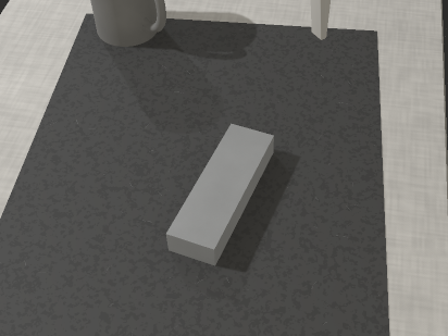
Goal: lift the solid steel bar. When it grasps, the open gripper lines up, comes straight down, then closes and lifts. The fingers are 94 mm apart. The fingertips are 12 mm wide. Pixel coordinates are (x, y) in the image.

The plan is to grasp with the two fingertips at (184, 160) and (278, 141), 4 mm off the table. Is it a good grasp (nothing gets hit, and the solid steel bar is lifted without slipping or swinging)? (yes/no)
no
